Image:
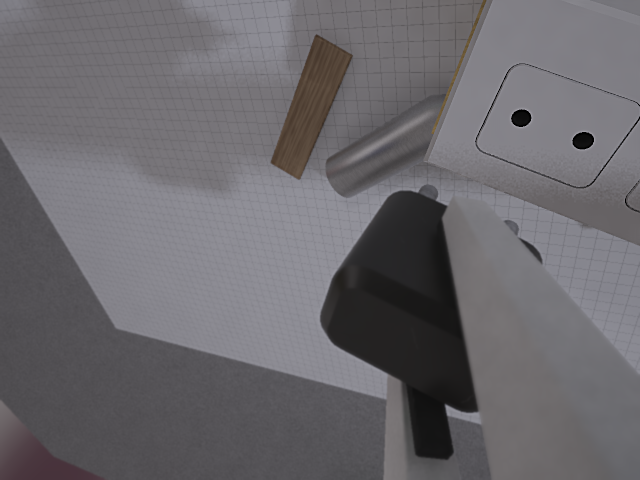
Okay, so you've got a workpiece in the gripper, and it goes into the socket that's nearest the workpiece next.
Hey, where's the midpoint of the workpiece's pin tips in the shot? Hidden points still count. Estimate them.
[468, 209]
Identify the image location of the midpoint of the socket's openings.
[551, 129]
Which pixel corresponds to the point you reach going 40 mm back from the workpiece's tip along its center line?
[420, 326]
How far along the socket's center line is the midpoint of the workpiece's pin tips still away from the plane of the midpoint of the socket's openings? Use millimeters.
56 mm
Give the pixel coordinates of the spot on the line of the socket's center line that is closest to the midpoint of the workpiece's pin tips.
[536, 241]
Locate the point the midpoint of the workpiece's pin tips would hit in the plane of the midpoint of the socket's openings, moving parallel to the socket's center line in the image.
[501, 106]
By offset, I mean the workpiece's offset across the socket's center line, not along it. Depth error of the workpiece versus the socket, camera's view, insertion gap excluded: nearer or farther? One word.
nearer
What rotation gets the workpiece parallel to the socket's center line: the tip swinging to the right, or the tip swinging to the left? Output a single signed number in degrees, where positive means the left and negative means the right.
+1
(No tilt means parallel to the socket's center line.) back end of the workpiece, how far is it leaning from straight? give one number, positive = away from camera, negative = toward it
-5°
